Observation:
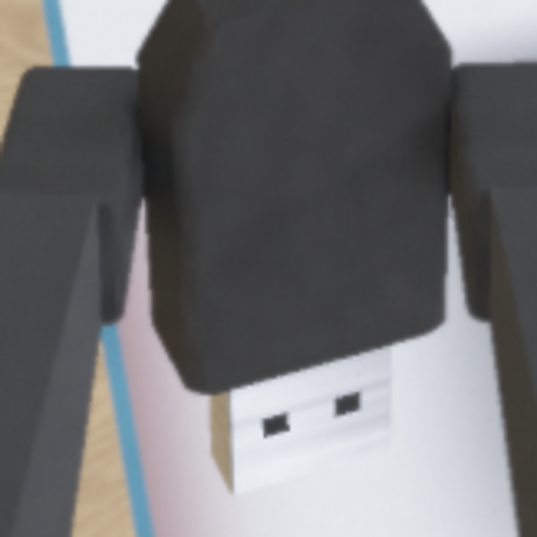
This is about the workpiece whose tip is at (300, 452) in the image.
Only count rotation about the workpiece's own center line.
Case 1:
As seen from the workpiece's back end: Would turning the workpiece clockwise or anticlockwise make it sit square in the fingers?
Clockwise
